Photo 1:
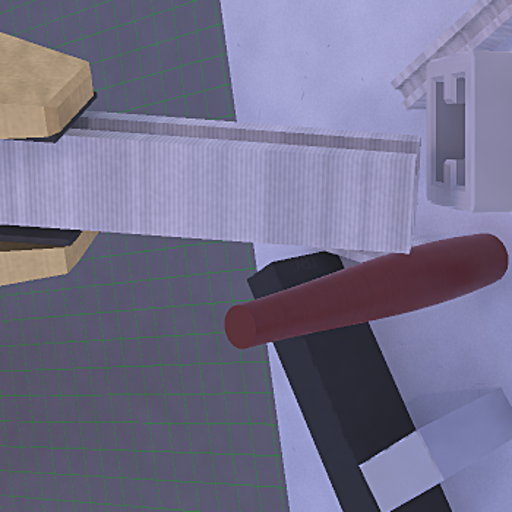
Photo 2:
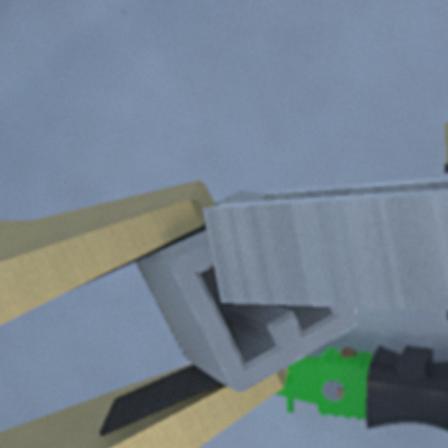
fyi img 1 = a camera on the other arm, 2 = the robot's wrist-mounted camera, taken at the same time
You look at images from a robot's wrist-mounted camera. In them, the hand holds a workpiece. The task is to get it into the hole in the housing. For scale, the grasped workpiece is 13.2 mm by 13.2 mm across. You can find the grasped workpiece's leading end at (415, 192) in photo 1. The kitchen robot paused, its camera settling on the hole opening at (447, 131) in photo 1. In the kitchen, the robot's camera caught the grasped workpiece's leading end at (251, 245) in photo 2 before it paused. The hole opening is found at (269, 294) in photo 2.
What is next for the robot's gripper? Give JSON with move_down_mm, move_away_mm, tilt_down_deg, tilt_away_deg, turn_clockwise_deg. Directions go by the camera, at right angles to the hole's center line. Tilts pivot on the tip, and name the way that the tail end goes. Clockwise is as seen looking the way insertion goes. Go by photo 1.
{"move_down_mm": -8.7, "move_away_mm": -0.1, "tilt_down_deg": 5, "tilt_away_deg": -18, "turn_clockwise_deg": -15}
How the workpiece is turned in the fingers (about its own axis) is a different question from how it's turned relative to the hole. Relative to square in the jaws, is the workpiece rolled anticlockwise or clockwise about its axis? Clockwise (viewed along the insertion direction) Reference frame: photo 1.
Anticlockwise
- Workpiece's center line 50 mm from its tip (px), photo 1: (60, 166)
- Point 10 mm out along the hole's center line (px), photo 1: (378, 131)
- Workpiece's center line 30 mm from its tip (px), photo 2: (392, 242)
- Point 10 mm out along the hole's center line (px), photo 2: (290, 302)
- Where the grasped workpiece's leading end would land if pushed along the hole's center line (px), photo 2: (242, 242)
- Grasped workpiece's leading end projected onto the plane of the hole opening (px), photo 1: (447, 192)
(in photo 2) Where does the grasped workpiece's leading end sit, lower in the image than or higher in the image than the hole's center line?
Higher
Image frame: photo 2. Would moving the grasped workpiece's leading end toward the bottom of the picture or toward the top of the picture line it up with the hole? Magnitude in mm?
Down, 6.0 mm
